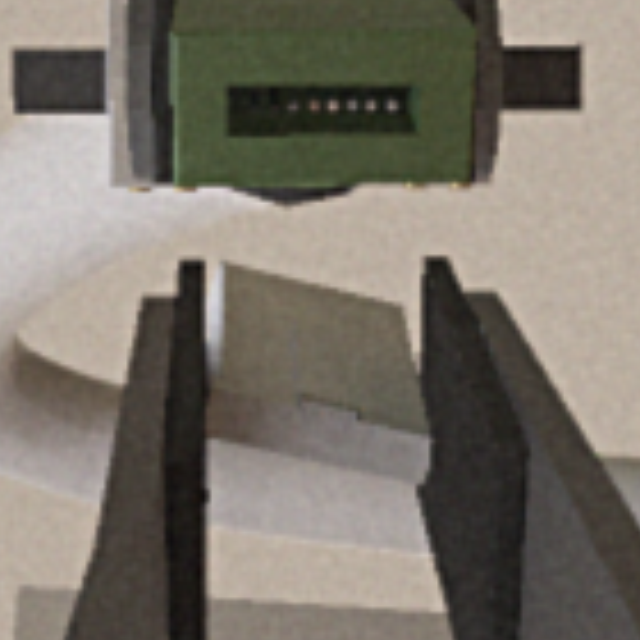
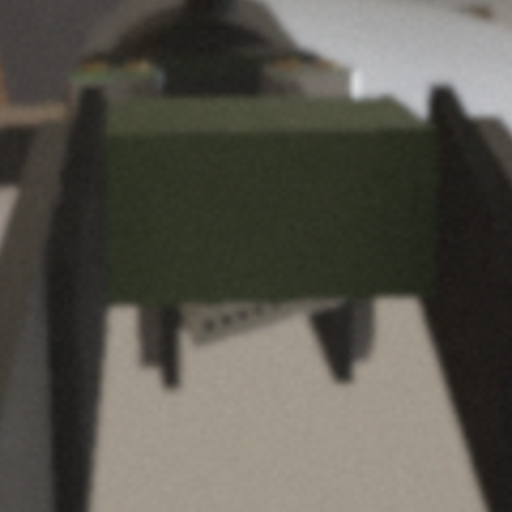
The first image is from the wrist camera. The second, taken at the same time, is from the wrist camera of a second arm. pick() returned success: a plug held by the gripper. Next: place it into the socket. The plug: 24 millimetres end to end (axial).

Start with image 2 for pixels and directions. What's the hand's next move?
Swing the plug's back end 10° up in the image, pivoting on its leading end. Roll it 16° counterclockwise, as seen from its back end. Shift the plug 0.0023 m left and 0.0176 m up in the image. Then guide it straight in.

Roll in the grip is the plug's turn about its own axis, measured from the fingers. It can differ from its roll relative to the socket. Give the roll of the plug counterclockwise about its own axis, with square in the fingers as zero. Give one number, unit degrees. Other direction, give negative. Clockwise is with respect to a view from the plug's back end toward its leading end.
-16

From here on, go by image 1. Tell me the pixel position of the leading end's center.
(305, 300)

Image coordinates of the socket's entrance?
(324, 110)

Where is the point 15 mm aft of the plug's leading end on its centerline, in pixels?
(314, 381)

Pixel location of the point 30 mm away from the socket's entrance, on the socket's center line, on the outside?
(347, 191)

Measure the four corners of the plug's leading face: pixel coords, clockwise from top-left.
(220, 258), (402, 303), (388, 340), (208, 297)

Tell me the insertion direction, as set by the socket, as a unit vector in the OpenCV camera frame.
[-0.06, -0.30, 0.95]

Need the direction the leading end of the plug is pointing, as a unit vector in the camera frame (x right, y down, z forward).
[-0.06, -0.46, 0.89]

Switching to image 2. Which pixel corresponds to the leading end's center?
(266, 307)

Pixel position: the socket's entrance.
(252, 170)

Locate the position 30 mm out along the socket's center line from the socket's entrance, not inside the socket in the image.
(233, 128)

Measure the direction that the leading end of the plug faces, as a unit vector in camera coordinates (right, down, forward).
[0.08, -0.04, -1.00]

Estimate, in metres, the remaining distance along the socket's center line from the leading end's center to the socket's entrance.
0.0079 m

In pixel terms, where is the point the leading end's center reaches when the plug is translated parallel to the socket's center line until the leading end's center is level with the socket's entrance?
(273, 326)

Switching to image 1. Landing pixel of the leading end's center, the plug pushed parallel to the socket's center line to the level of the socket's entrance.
(301, 274)

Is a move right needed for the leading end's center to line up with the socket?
Yes

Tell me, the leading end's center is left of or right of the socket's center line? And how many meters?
0.0057 m left
